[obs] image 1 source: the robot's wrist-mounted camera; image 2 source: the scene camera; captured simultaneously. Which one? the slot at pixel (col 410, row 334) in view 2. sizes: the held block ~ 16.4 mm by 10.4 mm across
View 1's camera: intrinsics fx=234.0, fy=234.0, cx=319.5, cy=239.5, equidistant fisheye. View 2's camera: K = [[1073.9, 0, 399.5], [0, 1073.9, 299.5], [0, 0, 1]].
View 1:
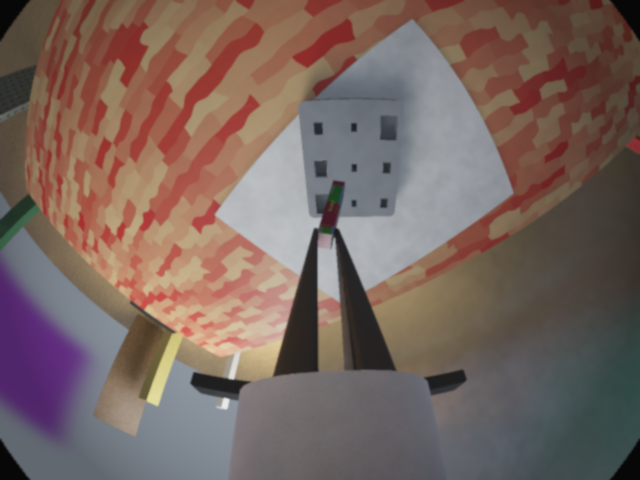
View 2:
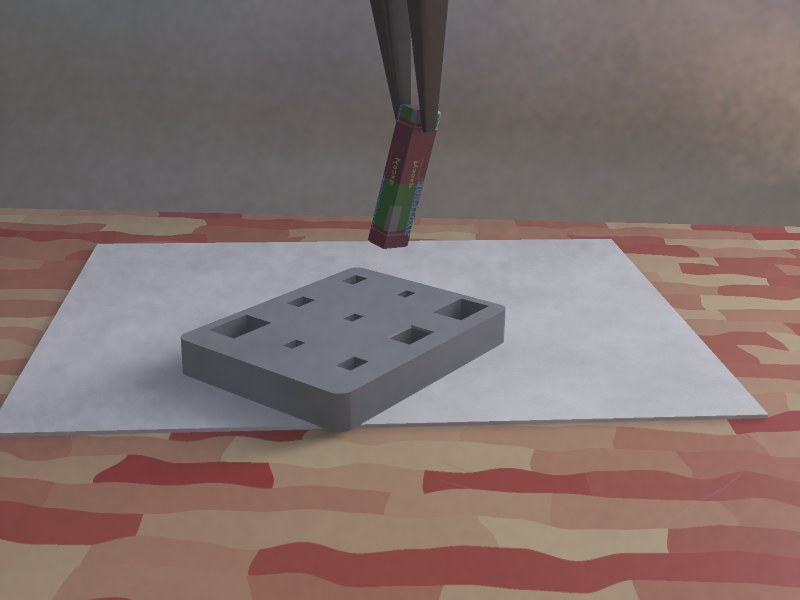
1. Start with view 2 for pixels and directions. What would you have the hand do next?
Tilt the held block's tail end 13° to the left, pivoting on its leading end. Twist it 6° anticlockwise, as seen from its tail end. Move the held block 11.3 mm to the right and 13.4 mm toward the viewer. Then push it straight in.
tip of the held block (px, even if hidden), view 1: (338, 188)
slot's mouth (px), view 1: (321, 168)
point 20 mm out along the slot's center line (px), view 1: (320, 176)
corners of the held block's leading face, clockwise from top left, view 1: (334, 180), (344, 181), (342, 195), (333, 194)
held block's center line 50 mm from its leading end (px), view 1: (328, 226)
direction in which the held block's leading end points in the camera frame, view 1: [0.21, -0.72, 0.66]
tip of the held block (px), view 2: (387, 244)
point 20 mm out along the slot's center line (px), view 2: (411, 293)
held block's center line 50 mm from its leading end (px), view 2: (413, 139)
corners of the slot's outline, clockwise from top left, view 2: (388, 337), (411, 325), (432, 331), (409, 343)
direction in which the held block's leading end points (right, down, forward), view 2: [-0.23, 0.91, 0.33]
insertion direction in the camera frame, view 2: [-0.02, 0.94, 0.35]
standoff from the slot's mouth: 39.0 mm
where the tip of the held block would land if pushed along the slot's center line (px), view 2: (386, 323)
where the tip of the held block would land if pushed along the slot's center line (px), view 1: (337, 171)
